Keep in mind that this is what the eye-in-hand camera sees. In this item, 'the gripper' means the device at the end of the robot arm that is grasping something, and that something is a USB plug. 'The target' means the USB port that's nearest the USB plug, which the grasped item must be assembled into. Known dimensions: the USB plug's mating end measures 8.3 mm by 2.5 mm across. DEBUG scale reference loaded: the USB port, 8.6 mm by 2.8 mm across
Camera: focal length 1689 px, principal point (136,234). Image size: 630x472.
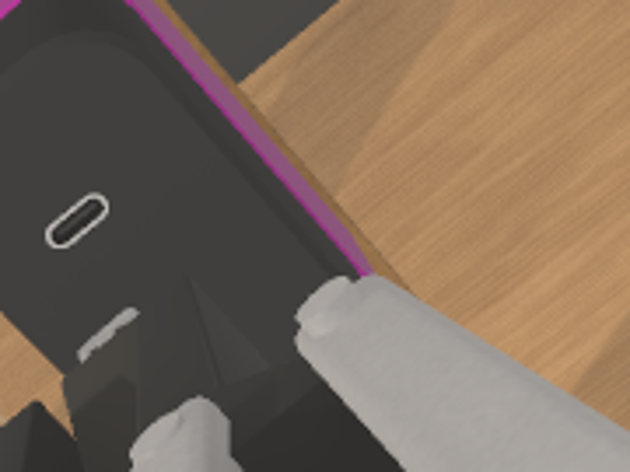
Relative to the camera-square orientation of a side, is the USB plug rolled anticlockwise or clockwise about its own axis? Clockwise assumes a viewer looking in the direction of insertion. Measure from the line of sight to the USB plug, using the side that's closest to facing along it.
Anticlockwise
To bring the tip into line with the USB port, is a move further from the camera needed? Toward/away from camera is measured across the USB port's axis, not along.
Yes
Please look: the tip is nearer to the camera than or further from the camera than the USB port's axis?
Nearer
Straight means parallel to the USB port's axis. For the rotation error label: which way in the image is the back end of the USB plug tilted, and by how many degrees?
Right, 2.9°
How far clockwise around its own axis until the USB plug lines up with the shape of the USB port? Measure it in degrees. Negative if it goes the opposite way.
1.1
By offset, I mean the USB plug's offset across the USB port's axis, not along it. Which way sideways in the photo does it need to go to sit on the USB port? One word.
left
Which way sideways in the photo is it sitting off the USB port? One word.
right
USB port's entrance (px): (77,221)
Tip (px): (109,335)
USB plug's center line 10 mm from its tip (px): (123,375)
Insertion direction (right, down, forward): [-0.11, -0.36, 0.93]
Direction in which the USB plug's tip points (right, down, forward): [-0.16, -0.36, 0.92]
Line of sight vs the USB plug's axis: 26.0°
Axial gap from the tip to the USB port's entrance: 44 mm
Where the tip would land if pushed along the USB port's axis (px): (79,197)
